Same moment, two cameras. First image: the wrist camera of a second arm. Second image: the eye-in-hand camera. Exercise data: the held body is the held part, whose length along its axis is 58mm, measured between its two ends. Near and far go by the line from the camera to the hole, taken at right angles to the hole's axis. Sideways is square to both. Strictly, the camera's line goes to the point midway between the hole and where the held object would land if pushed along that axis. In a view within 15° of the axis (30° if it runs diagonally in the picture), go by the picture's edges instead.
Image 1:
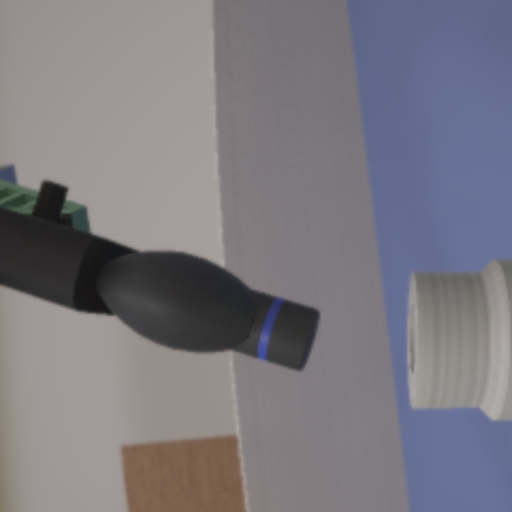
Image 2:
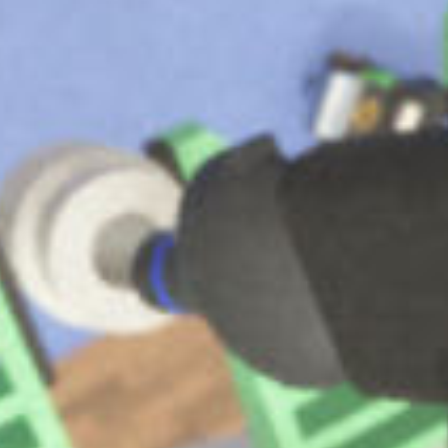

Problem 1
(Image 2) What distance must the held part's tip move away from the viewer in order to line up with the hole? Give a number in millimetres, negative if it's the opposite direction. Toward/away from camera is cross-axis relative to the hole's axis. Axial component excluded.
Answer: 0
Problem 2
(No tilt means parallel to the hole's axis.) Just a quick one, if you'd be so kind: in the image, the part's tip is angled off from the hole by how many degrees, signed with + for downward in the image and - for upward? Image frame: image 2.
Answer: +15°
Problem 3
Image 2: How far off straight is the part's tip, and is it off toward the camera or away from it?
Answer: 9°, toward the camera
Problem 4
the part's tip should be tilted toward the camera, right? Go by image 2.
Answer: no
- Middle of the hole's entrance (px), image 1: [412, 340]
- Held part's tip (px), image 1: [310, 341]
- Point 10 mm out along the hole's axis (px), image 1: [323, 340]
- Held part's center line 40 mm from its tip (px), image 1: [15, 249]
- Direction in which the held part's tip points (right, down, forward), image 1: [0.96, 0.29, -0.01]
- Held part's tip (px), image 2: [165, 271]
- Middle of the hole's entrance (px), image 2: [129, 252]
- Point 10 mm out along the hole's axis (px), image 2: [162, 269]
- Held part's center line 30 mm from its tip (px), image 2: [402, 269]
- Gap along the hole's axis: 11 mm
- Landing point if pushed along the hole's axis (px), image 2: [128, 251]
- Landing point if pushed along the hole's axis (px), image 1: [412, 341]
